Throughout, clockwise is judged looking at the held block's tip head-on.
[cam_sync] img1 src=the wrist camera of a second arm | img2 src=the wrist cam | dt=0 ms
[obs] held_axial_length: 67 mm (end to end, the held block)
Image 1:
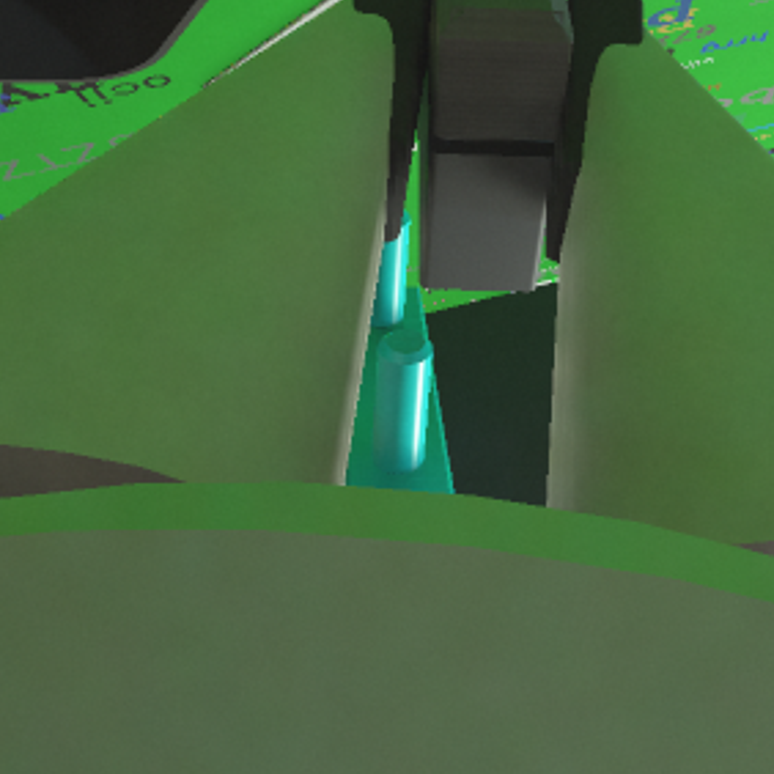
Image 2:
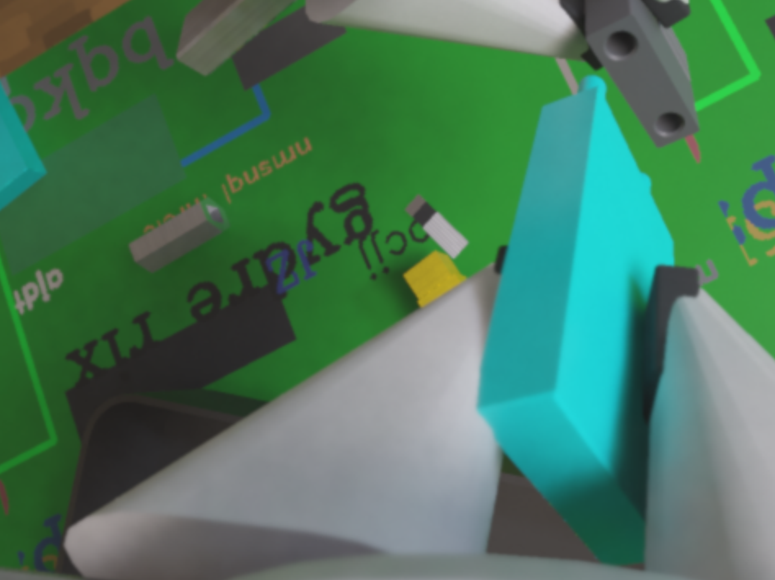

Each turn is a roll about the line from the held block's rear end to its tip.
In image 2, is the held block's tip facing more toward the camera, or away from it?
away
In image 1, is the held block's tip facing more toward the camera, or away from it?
toward
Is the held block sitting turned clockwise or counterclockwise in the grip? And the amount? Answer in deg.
29.6° clockwise
